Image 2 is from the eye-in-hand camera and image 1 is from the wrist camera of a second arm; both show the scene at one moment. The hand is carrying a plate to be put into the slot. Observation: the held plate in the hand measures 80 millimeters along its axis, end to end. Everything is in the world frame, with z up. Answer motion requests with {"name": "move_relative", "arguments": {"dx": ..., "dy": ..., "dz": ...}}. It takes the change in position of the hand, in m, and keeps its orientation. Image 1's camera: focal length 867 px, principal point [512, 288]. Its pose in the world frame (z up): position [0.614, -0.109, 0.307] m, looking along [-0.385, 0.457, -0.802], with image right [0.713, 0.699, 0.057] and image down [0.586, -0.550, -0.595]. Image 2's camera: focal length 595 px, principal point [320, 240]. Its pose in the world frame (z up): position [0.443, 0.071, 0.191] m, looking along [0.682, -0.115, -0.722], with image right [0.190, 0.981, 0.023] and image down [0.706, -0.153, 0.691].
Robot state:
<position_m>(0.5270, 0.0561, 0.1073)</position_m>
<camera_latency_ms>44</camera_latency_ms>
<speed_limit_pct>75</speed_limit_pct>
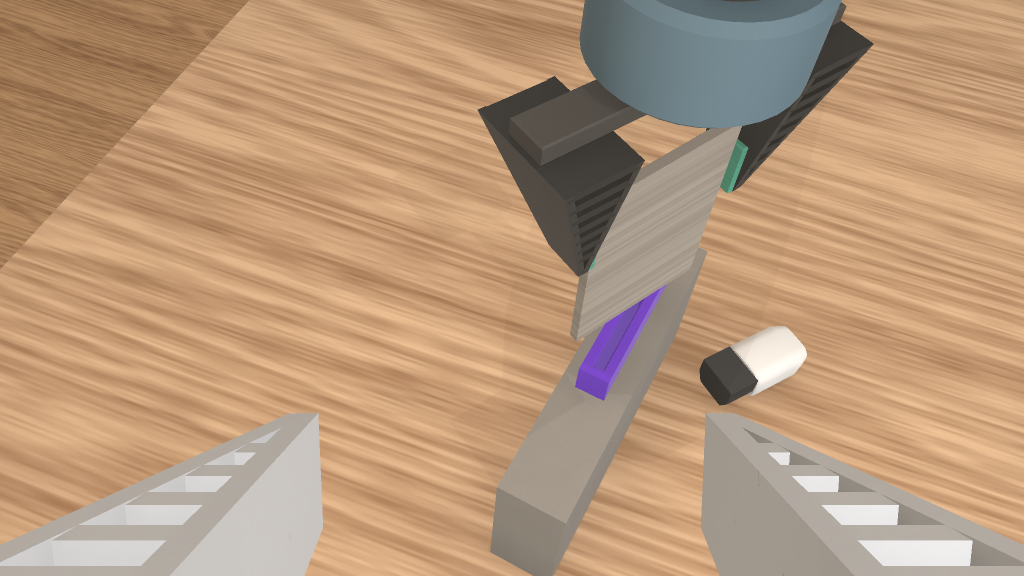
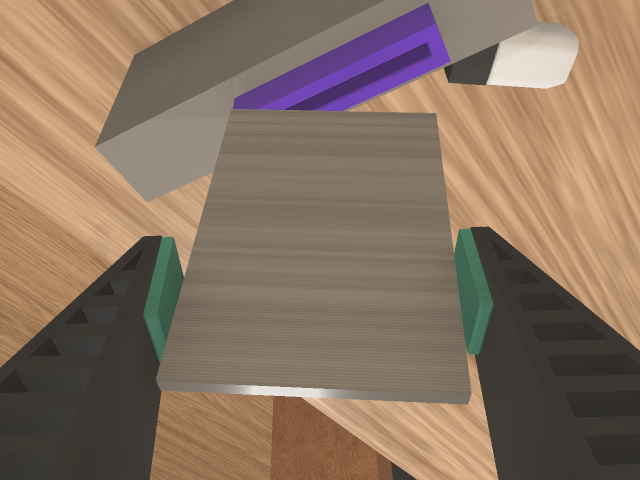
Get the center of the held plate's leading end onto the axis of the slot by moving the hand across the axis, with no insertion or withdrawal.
{"name": "move_relative", "arguments": {"dx": -0.0005, "dy": 0.0017, "dz": 0.0000}}
